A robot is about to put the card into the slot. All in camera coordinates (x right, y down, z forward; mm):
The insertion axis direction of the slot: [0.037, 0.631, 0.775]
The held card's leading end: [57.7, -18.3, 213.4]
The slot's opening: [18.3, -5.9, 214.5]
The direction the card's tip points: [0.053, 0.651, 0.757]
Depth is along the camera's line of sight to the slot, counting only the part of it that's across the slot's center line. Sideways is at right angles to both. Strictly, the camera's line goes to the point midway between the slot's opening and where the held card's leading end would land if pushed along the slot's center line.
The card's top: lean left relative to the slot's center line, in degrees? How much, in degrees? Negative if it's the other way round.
1.2
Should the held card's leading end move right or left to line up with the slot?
Left
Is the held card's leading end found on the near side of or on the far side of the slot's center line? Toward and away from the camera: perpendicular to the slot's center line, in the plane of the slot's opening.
Far side
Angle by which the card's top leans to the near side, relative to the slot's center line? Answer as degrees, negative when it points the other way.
-1.3
